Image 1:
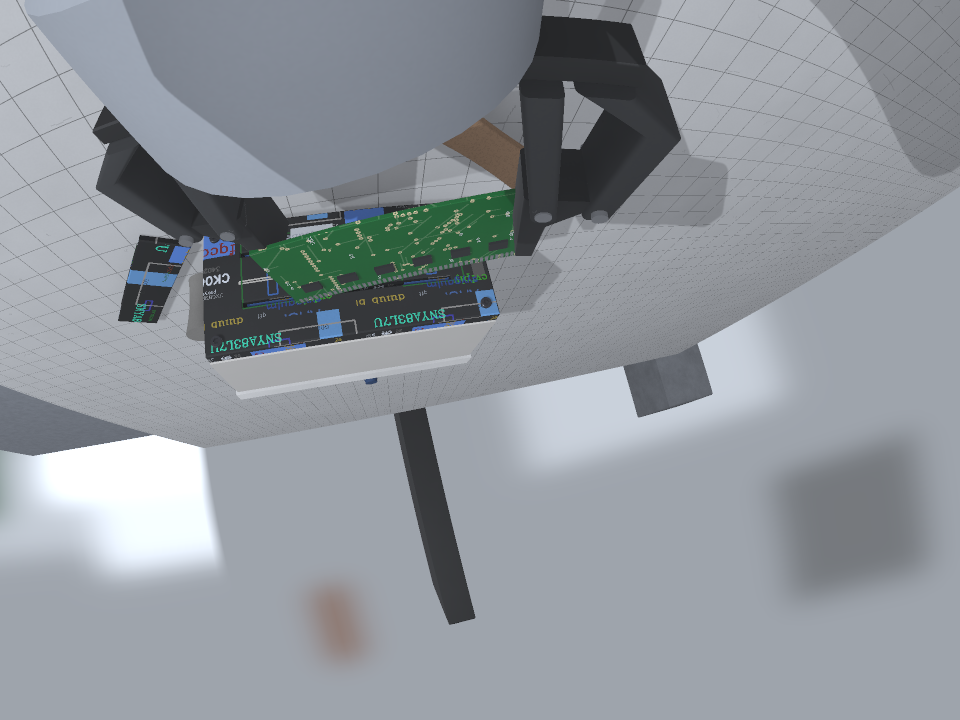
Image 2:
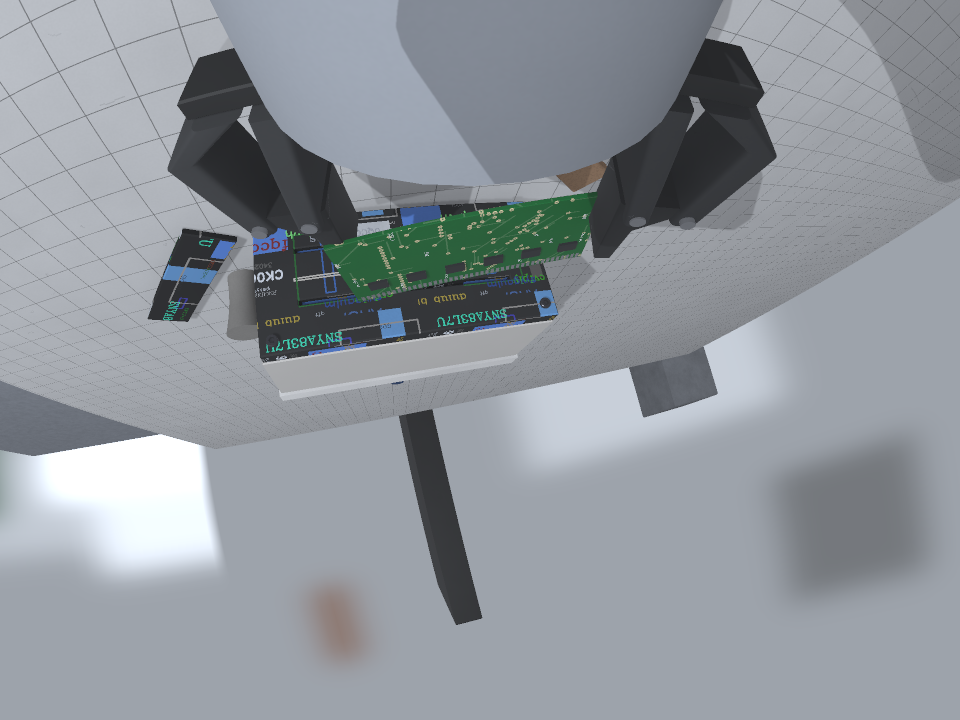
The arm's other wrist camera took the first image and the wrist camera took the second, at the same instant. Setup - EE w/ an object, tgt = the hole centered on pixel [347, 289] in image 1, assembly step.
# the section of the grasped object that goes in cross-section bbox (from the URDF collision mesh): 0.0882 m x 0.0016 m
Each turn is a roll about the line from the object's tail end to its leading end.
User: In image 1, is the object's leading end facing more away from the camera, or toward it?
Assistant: away
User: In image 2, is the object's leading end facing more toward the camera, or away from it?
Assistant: away
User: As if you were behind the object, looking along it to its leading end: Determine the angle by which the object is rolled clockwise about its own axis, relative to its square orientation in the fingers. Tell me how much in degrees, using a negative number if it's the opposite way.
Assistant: -11
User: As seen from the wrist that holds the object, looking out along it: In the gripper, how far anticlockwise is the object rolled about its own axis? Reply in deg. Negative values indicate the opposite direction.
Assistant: 11
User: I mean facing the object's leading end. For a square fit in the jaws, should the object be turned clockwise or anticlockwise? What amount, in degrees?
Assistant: 11° anticlockwise
